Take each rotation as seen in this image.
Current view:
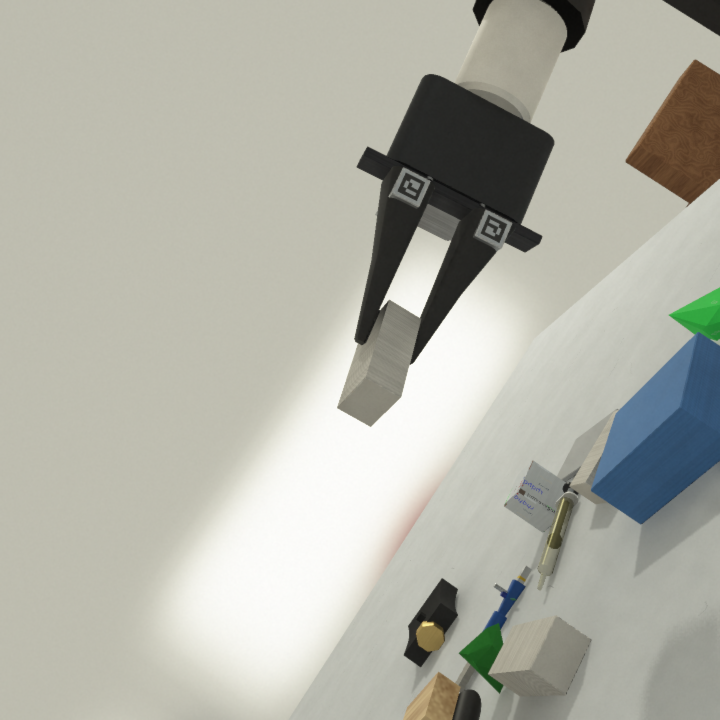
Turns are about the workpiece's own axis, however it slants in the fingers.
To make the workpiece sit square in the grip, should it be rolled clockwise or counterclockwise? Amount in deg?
counterclockwise, 7 degrees
